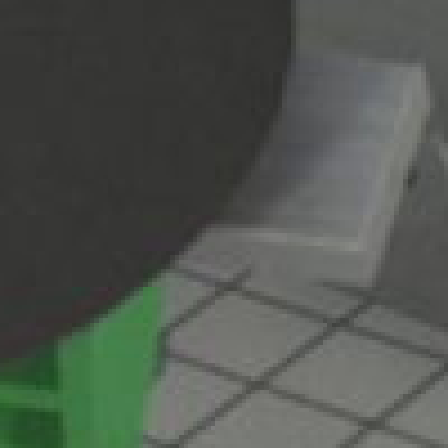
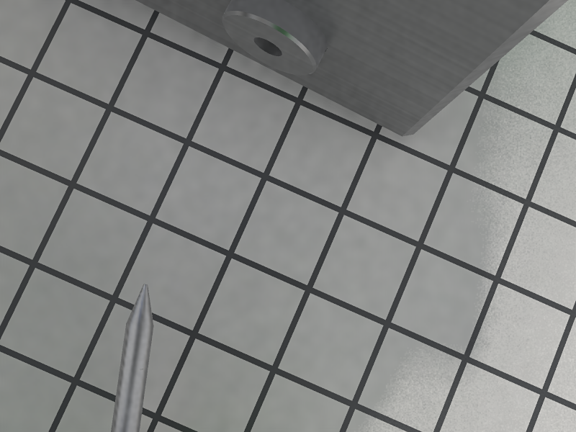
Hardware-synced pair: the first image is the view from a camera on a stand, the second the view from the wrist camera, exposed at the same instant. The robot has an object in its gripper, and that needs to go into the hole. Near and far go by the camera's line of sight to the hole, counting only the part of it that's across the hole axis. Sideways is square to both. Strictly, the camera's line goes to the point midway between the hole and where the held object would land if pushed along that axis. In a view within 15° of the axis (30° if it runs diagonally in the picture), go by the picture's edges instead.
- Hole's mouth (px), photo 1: x=397, y=169
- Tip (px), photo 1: x=168, y=335
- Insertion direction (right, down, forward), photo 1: [0.62, -0.41, 0.67]
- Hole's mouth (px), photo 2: x=267, y=47
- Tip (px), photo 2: x=145, y=284
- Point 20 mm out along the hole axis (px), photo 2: x=203, y=167
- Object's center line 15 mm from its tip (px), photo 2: x=130, y=391
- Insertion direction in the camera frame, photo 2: [0.45, -0.89, 0.10]
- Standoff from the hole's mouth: 38.4 mm
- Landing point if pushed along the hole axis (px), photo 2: x=268, y=53
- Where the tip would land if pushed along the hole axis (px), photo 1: x=398, y=188
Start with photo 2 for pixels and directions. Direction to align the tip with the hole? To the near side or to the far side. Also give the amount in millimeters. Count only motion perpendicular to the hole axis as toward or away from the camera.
Near side, 2.3 mm
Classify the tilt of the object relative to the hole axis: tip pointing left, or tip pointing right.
Left
